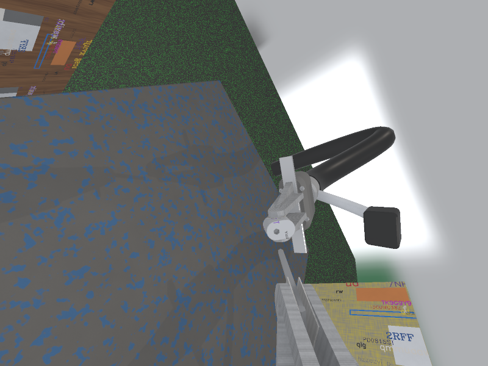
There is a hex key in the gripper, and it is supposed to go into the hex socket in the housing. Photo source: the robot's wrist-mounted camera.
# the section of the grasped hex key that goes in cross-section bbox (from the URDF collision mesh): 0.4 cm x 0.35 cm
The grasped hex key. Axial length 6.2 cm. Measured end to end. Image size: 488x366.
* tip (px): (280, 251)
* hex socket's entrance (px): (276, 231)
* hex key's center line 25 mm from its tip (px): (286, 269)
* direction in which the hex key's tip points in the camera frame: [0.05, -0.05, 1.00]
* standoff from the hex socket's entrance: 10.5 mm
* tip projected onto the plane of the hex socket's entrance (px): (277, 245)
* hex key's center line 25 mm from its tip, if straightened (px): (291, 269)

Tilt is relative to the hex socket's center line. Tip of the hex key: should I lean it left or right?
Left.

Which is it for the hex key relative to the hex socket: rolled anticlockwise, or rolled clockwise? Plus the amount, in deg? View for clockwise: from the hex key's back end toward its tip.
Hard to tell from this view: somewhere between 29 deg clockwise and 15 deg anticlockwise. I'd look again from closer, or from another side.

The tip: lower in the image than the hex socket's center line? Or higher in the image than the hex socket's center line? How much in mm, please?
10.4 mm lower
